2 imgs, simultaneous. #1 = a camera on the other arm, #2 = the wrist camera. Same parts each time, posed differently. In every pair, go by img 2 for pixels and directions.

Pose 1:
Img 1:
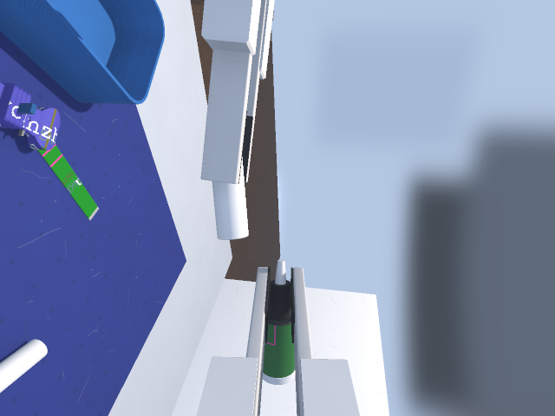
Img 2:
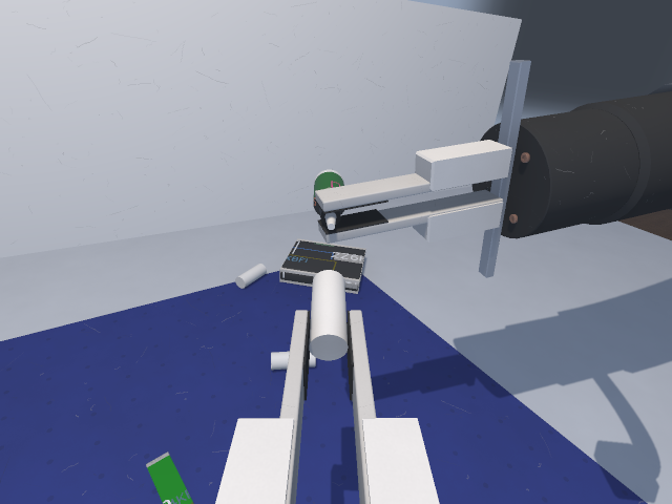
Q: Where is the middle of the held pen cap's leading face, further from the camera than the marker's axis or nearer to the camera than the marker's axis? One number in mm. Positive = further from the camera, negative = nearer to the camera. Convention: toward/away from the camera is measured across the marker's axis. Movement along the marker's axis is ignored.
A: +23.9

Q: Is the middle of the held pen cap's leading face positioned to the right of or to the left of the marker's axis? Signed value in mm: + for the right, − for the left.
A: -2.1

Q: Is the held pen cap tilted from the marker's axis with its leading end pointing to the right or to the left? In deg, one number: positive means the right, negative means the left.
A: +1

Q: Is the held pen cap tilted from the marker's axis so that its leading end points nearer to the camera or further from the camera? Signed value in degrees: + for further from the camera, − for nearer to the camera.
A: -6

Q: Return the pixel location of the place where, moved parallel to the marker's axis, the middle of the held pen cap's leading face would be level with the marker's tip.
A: [328, 270]

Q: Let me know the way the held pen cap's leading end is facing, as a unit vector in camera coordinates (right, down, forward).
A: [-0.01, -0.58, 0.81]

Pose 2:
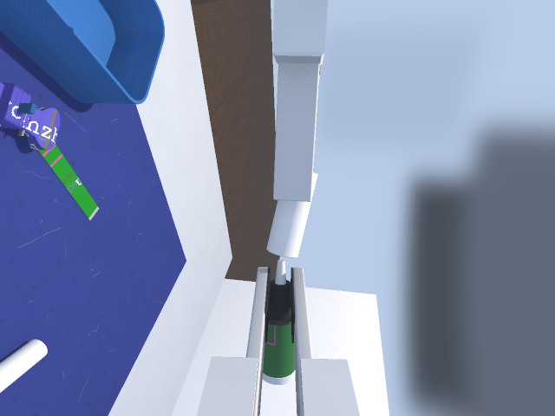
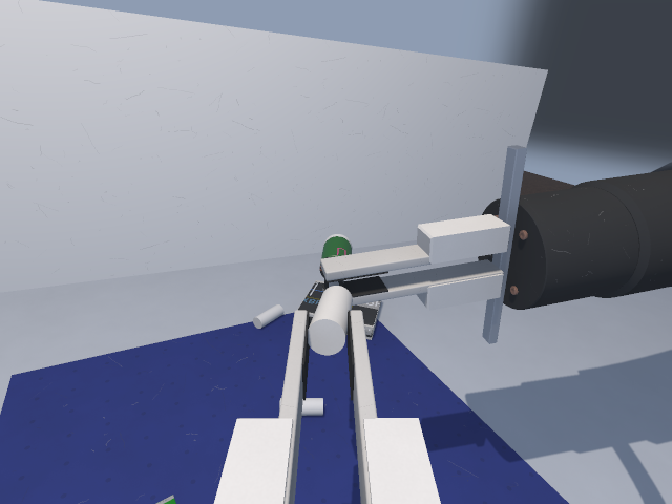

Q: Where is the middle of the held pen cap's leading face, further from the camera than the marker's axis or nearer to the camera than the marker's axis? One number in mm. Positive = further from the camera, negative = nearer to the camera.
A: -0.6

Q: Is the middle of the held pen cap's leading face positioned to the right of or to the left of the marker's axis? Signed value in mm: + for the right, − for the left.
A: +2.4

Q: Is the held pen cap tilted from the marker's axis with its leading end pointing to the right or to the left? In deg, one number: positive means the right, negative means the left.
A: +4

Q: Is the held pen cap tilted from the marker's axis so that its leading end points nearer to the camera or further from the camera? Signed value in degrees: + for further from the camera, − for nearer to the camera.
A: +11

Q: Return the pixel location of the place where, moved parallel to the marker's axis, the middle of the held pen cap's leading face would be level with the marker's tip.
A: [337, 295]

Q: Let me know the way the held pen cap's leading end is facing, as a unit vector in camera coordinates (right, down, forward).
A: [0.11, -0.24, 0.96]

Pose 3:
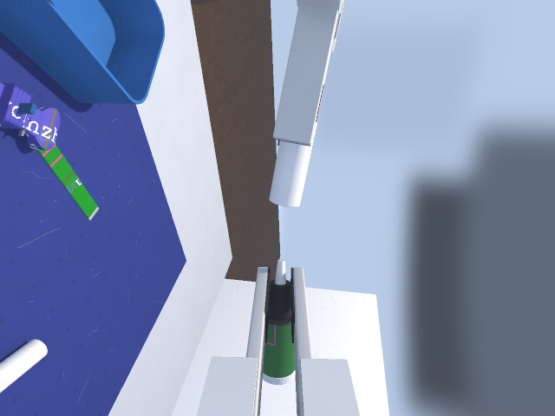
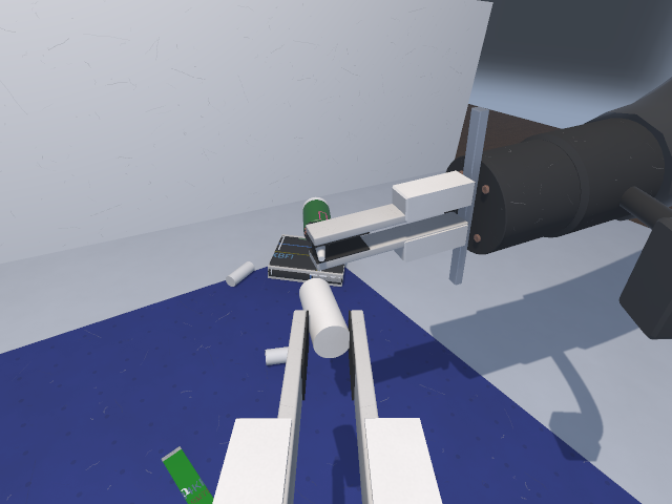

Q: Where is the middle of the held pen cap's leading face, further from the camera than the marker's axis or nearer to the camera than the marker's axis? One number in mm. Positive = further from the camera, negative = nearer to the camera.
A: -0.4

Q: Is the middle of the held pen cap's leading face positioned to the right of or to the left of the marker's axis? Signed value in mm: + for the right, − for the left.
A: -5.1

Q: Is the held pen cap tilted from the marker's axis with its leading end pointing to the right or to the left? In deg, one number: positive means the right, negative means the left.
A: -8

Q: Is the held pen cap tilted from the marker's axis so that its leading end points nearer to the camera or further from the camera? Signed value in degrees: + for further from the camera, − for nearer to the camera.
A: +9

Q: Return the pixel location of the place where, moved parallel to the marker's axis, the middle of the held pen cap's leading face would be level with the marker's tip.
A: [312, 259]

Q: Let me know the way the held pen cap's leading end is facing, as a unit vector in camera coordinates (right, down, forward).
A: [-0.22, -0.40, 0.89]

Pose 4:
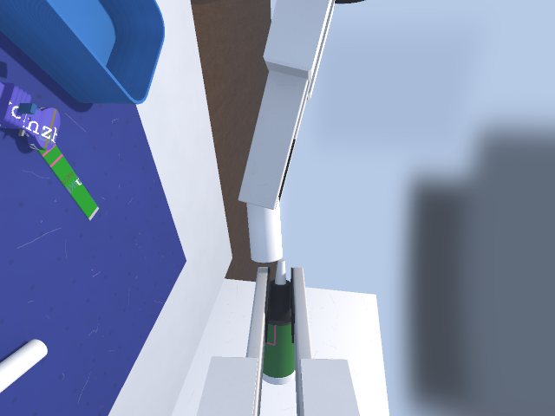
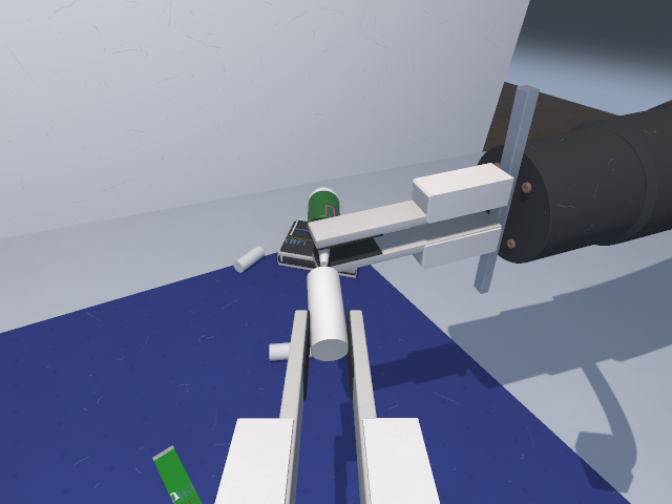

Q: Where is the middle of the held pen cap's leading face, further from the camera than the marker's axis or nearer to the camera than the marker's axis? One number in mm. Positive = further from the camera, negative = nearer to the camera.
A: +7.1

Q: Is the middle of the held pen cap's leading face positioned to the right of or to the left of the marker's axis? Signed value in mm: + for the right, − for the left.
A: -0.5

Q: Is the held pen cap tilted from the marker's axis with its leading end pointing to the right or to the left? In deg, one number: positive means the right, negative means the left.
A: -4

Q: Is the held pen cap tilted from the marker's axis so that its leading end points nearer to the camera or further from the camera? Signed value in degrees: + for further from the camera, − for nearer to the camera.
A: -5

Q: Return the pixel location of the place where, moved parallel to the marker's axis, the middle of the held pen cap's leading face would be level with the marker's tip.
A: [323, 276]

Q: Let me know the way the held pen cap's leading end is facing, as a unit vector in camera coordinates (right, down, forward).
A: [-0.09, -0.67, 0.74]

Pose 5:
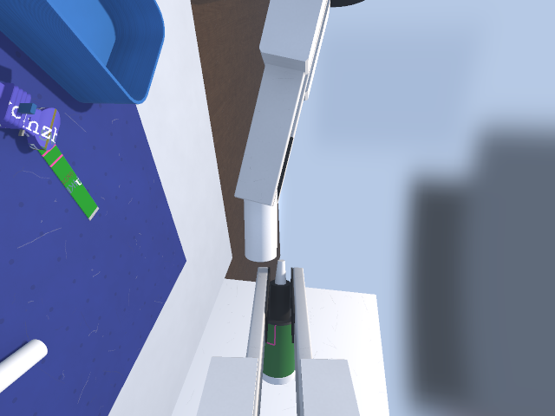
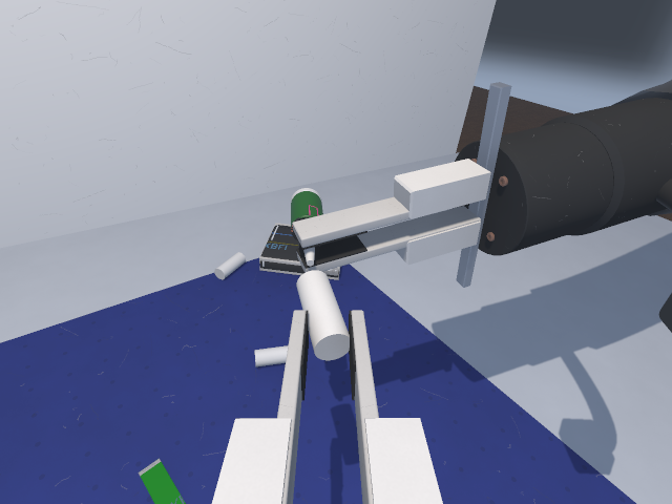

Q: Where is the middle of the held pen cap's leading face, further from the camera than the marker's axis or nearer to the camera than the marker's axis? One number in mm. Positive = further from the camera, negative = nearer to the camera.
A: +9.8

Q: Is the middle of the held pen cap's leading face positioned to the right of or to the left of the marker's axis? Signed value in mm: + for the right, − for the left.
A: +0.4

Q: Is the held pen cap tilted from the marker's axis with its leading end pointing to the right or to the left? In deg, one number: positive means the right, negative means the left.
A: -9

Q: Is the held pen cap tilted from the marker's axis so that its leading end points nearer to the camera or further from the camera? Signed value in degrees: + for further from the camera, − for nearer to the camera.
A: -1

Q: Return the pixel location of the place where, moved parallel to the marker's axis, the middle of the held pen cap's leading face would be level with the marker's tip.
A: [312, 279]

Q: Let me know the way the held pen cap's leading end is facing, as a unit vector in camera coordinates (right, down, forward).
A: [-0.25, -0.58, 0.77]

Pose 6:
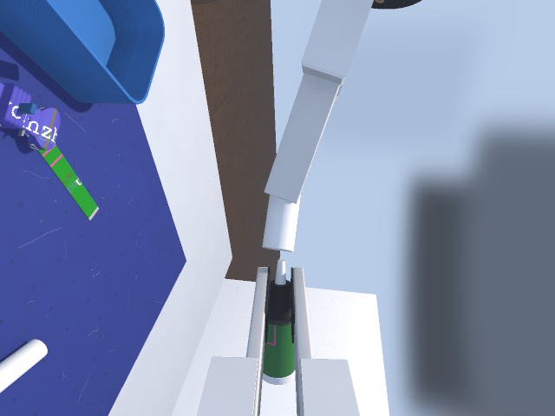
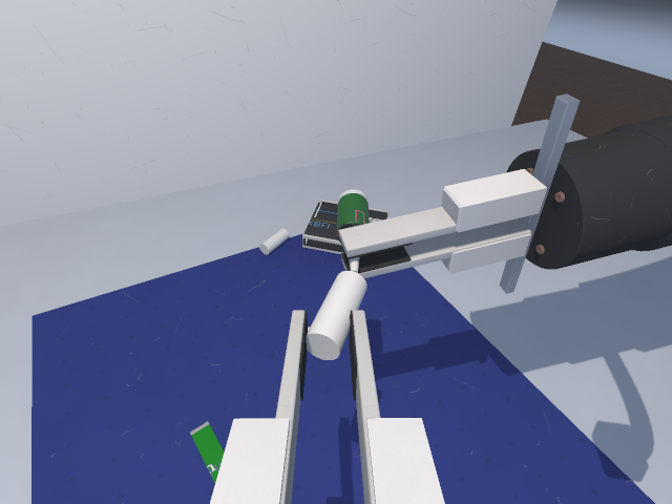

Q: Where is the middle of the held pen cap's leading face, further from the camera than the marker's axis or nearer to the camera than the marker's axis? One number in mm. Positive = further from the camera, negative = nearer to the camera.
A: +2.0

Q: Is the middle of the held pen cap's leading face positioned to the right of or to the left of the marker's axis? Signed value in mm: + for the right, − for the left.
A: -1.4

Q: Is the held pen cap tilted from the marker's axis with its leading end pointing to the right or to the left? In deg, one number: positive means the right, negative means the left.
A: +18

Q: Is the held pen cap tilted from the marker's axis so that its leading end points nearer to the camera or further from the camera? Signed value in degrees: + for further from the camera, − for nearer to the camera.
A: +5

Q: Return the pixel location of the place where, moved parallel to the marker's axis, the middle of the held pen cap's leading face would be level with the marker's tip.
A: [351, 275]

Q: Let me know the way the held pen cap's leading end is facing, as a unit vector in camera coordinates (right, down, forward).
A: [0.33, -0.57, 0.75]
